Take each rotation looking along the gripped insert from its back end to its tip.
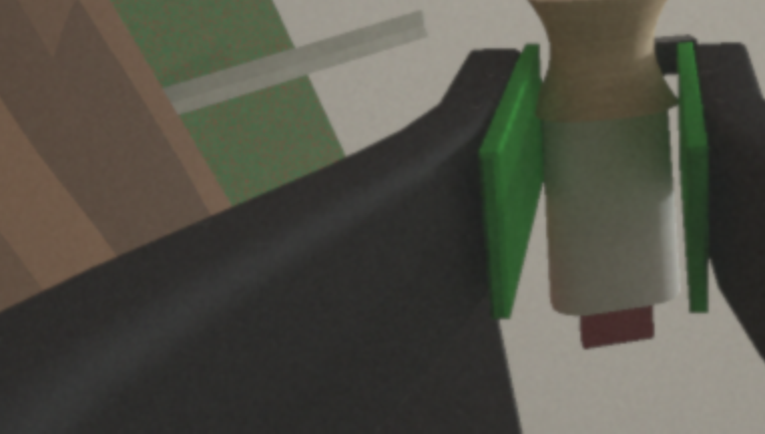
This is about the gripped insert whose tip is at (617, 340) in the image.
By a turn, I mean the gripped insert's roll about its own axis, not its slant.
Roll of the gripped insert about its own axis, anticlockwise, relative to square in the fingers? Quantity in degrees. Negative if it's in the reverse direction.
+11
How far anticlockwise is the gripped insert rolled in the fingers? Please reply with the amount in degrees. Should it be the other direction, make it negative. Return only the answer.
+11
